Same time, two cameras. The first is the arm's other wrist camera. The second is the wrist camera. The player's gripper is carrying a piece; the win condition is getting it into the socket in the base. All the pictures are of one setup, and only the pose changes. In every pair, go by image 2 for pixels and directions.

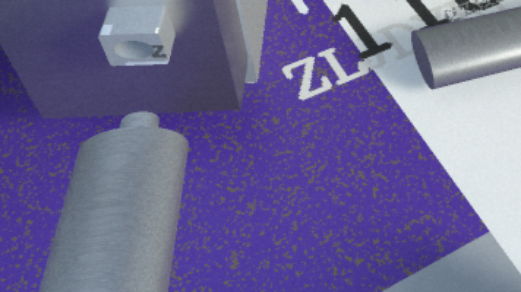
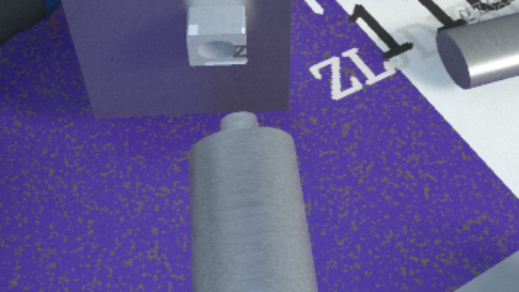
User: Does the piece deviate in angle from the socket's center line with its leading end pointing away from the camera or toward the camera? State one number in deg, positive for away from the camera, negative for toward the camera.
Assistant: 3
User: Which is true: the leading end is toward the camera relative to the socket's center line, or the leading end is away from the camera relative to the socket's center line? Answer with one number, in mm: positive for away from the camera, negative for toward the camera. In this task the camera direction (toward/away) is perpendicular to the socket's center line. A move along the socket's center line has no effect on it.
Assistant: 2.0
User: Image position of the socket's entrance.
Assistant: (217, 49)

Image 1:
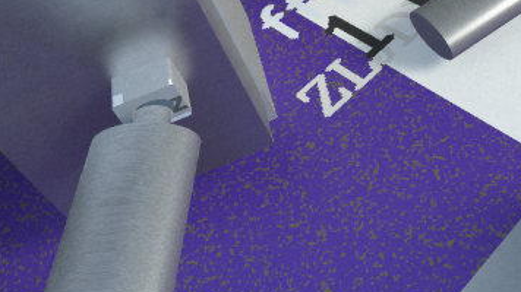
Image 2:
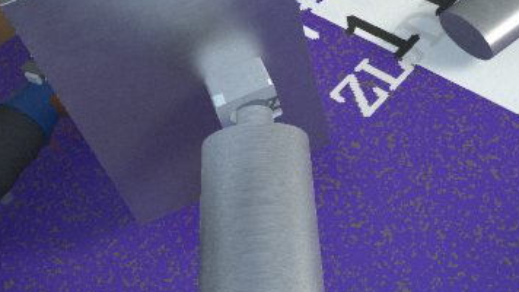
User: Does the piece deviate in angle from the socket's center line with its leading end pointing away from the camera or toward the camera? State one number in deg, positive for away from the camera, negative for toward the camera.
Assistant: -1
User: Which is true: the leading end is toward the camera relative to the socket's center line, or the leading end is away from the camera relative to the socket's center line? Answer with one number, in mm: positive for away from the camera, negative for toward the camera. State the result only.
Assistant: -1.0
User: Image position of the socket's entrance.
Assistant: (249, 111)

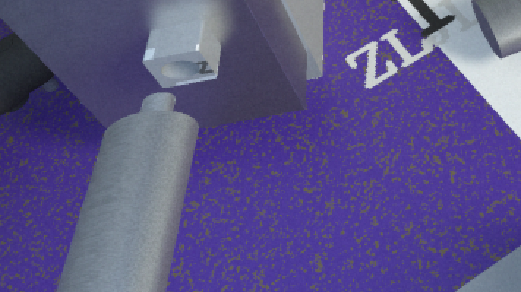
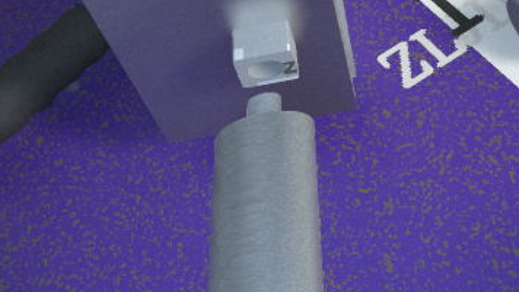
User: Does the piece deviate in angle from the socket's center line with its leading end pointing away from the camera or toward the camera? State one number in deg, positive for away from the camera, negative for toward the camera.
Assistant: -2
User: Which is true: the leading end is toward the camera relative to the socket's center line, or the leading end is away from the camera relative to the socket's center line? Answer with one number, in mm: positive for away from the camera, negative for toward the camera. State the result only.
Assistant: -5.1
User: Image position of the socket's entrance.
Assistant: (266, 69)

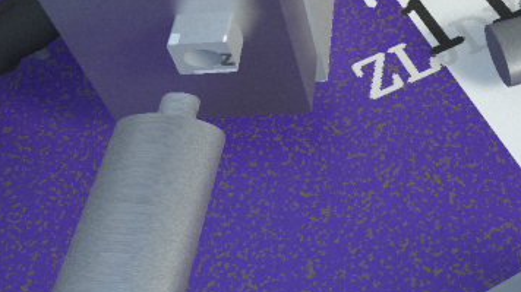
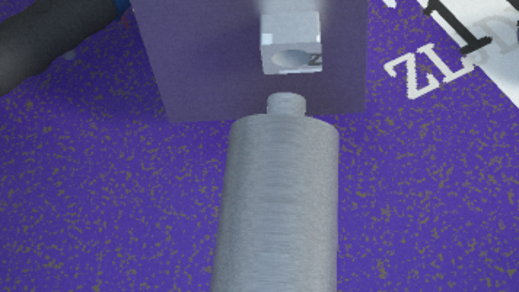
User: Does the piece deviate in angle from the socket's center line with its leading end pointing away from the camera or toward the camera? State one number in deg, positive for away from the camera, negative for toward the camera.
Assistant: -3
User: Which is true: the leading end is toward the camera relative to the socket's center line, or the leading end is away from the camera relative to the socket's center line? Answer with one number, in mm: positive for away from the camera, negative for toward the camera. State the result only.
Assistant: -2.3
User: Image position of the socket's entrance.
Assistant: (291, 58)
